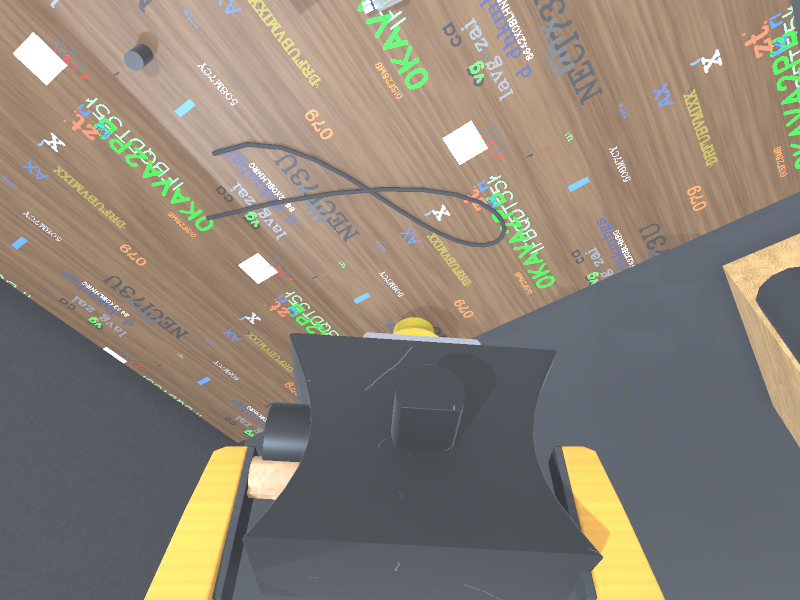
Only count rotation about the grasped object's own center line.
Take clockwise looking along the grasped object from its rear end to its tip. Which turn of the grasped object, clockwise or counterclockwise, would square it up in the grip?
counterclockwise
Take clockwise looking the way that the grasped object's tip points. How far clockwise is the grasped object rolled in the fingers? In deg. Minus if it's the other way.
4
